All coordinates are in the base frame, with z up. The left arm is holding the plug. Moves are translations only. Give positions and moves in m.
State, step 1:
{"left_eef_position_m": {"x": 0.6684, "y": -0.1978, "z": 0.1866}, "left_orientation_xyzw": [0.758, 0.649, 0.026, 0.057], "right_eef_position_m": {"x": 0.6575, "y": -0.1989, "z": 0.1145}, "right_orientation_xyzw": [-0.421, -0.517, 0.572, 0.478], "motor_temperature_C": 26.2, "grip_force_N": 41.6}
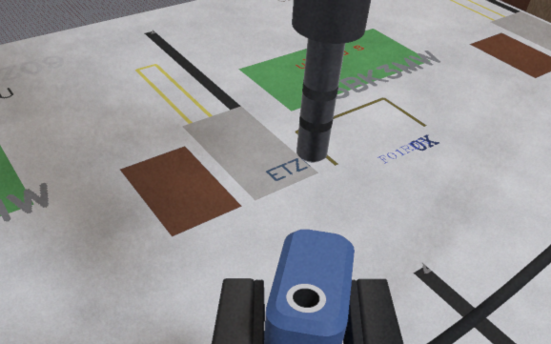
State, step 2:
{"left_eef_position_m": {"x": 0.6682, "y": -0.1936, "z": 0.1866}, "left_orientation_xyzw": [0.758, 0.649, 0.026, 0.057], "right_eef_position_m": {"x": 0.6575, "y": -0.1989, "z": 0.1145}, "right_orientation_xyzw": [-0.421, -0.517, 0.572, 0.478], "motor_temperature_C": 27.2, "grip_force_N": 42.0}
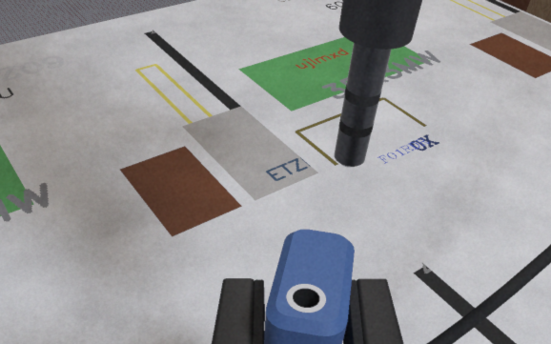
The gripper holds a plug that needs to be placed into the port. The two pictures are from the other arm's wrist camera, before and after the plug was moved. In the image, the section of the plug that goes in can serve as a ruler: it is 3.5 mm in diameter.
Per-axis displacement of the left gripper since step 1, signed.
{"x": -0.0002, "y": 0.0042, "z": 0.0000}

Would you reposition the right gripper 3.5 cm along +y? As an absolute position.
{"x": 0.6575, "y": -0.1639, "z": 0.1145}

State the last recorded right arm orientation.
[-0.421, -0.517, 0.572, 0.478]
